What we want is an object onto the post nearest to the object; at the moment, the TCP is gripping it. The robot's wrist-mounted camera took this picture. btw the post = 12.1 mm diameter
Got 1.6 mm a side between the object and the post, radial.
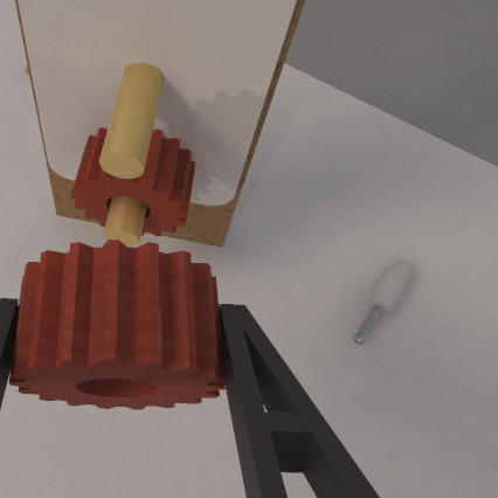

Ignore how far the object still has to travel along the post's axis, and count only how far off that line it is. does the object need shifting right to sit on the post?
no
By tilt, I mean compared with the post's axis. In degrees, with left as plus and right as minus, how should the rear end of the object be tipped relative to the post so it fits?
+10.6°
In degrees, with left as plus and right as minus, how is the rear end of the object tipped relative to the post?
-10.6°
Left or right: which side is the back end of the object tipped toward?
Right
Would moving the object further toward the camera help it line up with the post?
No
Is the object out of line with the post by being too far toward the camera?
Yes
